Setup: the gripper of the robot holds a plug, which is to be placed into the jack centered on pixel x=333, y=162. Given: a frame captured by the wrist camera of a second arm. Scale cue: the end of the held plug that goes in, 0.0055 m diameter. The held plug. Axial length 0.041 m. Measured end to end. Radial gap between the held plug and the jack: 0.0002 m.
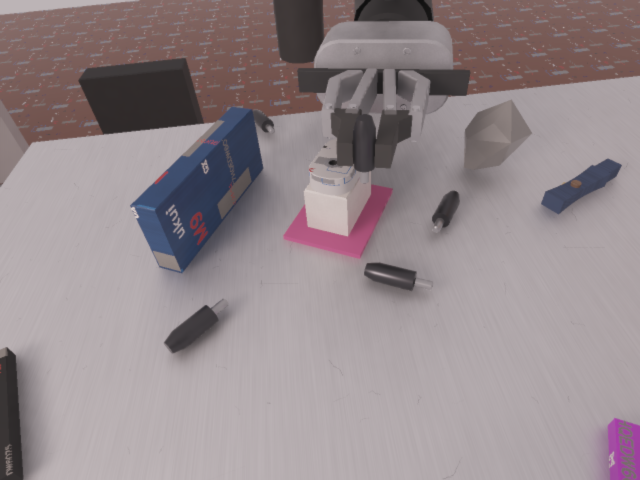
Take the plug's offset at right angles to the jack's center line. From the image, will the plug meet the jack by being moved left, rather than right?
Yes

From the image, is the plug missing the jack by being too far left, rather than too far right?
No

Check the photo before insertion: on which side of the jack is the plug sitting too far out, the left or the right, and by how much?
The right, 18.8 mm

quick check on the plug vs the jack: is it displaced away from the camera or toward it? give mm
toward the camera, 26.3 mm

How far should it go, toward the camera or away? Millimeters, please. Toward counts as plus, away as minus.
-26.3 mm

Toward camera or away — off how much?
26.3 mm toward the camera.
